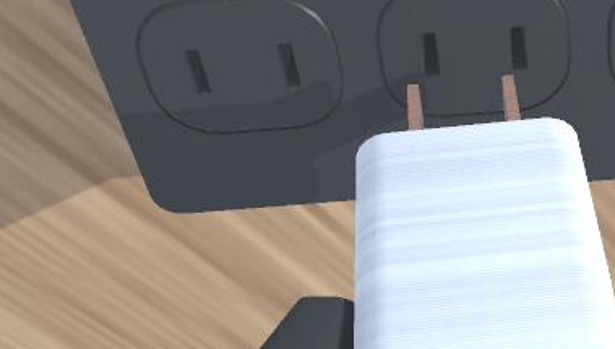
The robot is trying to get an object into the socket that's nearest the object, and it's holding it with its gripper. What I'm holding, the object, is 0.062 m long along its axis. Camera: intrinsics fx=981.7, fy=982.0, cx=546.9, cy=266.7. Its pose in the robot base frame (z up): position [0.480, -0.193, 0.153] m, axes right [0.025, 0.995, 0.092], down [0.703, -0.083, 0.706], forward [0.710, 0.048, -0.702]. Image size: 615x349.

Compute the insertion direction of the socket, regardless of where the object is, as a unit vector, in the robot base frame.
[0.00, 0.00, -1.00]
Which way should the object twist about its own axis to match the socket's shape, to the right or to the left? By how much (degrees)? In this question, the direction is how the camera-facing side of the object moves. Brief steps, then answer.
Across its tip, its midline runs from (409, 102) to (513, 92)
Matched to the socket, that would run from (409, 102) to (513, 92)
So it's rolled about 0°
=> 0 deg
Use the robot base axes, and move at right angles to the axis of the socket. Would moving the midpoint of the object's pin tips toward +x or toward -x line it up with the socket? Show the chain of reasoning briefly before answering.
Move to the right ≈ 2.1 mm, along [0.03, 1.00, 0.00]
Move further from the camera ≈ -1.2 mm, along [1.00, -0.03, 0.00]
x: 2.1 × 0.03 + -1.2 × 1.0 = -1.1 mm
=> -x
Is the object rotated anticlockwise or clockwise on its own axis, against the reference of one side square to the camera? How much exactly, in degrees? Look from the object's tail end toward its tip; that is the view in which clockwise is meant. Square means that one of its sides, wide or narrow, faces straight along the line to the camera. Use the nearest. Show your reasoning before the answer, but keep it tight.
Across its tip, its midline runs from (409, 102) to (513, 92)
Square to the camera, that would run from (409, 102) to (513, 92)
So it's rolled about 0°
=> 0 deg
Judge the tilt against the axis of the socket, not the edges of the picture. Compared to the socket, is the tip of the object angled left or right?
Left.
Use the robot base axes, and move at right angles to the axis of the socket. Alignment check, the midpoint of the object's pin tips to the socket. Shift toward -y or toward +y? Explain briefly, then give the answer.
Move to the right ≈ 2.1 mm, along [0.03, 1.00, 0.00]
Move further from the camera ≈ -1.2 mm, along [1.00, -0.03, 0.00]
y: 2.1 × 1.0 + -1.2 × -0.03 = 2.1 mm
=> +y
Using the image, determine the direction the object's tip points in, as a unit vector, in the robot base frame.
[-0.02, -0.03, -1.00]
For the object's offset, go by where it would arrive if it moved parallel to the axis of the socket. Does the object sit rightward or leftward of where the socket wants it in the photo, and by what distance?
Leftward, 2.1 mm
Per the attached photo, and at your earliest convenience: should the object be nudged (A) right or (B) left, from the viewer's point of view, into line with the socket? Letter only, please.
A
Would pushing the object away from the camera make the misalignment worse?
Yes
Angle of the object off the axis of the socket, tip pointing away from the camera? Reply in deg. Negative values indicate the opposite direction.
-1
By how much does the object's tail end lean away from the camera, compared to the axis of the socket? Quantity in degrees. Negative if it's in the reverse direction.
1
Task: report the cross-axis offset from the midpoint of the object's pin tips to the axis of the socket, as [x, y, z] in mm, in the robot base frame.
[-1.1, 2.2, 0.0]
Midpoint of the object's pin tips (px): (462, 97)
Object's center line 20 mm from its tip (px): (472, 195)
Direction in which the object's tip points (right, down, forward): [-0.13, -0.72, 0.69]
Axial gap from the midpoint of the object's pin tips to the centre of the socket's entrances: 9.3 mm
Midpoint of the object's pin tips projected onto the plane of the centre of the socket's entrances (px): (459, 59)
